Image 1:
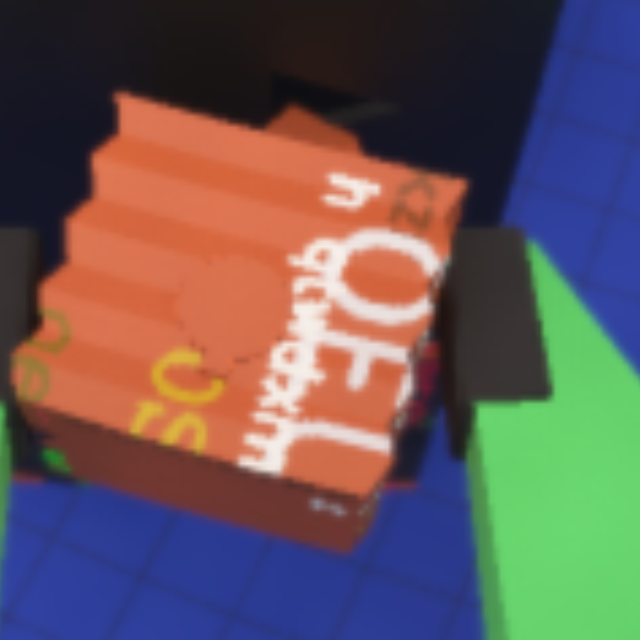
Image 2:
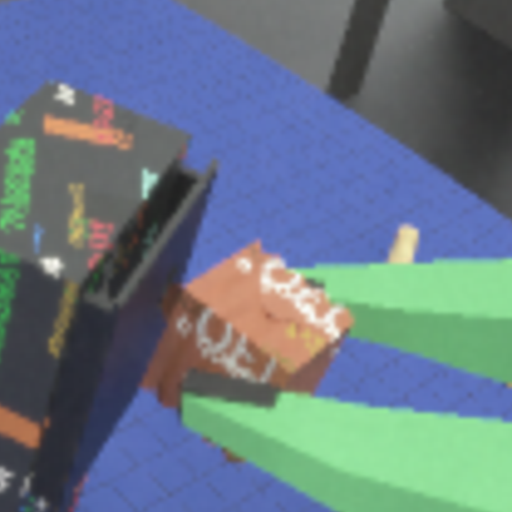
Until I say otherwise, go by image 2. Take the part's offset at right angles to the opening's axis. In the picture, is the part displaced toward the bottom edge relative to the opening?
Yes
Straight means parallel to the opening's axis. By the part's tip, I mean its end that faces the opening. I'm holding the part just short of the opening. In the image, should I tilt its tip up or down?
Down
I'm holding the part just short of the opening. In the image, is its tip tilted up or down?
Up
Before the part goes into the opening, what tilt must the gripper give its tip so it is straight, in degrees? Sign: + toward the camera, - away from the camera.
+11°
